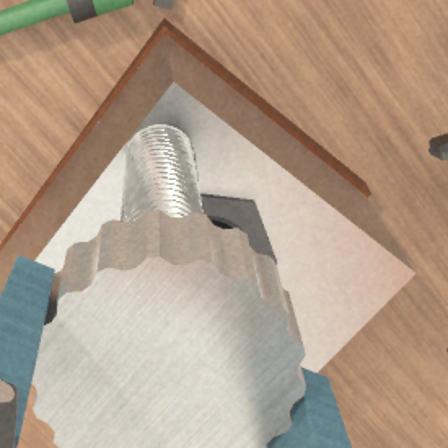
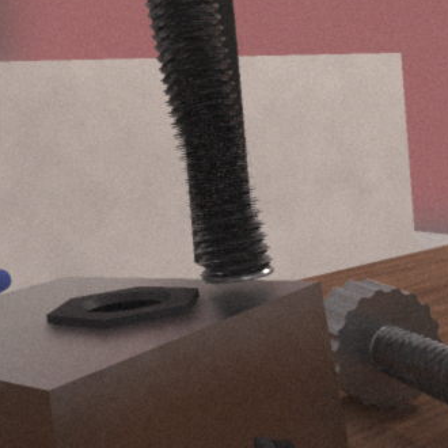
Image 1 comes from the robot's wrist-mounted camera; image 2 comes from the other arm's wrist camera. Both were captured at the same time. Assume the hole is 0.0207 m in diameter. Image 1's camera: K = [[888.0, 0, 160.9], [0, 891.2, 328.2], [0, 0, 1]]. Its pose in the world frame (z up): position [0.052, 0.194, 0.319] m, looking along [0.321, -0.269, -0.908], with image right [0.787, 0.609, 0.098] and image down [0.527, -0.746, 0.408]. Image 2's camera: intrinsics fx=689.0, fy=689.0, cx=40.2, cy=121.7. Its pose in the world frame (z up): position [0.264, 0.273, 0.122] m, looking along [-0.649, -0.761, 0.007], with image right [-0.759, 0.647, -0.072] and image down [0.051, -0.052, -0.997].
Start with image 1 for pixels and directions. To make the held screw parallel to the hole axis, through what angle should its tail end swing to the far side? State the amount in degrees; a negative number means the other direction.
-2

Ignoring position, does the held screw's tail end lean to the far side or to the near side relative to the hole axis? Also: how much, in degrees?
2° to the far side

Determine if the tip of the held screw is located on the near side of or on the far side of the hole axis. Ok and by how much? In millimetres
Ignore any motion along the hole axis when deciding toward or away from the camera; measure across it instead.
32 mm to the near side

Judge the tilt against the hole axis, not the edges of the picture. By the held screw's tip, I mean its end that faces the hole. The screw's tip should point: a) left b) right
a

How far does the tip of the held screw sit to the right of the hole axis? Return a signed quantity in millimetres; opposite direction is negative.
-10
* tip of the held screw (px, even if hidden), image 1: [160, 157]
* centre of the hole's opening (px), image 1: [209, 255]
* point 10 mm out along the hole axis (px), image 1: [212, 270]
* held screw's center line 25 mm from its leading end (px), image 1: [161, 193]
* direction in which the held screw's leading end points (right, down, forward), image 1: [-0.01, -0.52, 0.85]
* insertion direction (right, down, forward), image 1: [-0.03, -0.48, 0.87]
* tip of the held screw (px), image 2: [238, 276]
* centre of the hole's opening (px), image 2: [123, 301]
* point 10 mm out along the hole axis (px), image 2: [118, 262]
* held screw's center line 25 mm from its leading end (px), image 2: [218, 185]
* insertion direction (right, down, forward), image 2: [0.14, 0.99, -0.09]
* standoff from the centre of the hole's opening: 1 mm
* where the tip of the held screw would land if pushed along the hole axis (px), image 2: [238, 279]
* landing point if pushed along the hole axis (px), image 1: [160, 157]

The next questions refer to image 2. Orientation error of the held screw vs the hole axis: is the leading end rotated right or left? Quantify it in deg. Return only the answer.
2° right

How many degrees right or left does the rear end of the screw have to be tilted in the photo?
2° right.

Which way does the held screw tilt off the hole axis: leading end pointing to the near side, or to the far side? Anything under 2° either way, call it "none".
none
